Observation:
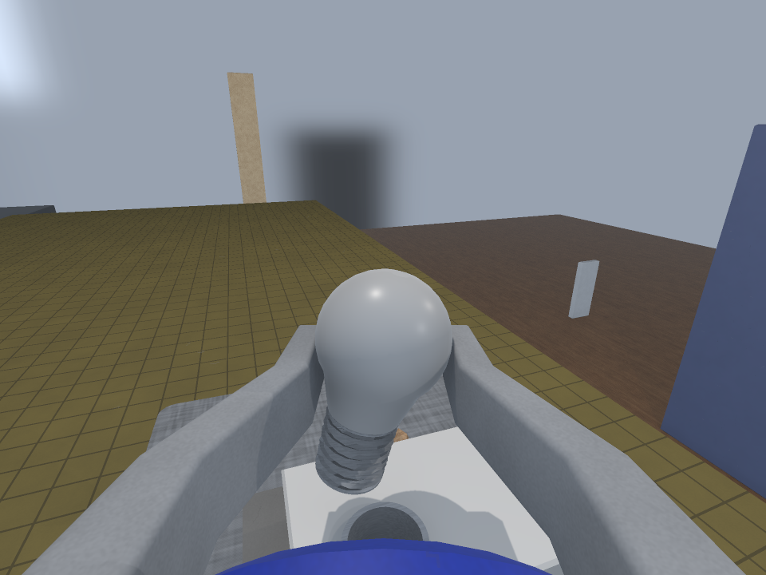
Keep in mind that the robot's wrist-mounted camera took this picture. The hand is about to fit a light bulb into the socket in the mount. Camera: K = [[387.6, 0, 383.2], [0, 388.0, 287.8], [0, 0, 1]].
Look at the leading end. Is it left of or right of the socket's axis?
Left

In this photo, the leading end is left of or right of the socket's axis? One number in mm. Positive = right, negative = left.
-13

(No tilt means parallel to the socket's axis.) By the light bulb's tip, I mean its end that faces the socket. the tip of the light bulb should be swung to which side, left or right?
right

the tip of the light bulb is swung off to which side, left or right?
left

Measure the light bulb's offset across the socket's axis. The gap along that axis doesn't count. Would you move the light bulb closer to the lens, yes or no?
Yes

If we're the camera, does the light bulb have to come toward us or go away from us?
toward us

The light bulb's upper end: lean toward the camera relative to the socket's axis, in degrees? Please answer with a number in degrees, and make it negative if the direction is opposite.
-2

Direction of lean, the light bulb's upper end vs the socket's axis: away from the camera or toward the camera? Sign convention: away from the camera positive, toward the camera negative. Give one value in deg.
2
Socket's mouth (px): (385, 540)
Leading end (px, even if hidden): (349, 467)
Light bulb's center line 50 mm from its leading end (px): (380, 347)
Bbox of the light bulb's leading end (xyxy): [317, 444, 380, 494]
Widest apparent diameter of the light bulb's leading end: 64 px
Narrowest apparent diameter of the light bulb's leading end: 48 px
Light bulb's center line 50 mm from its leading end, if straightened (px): (344, 347)
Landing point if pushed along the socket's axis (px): (350, 510)
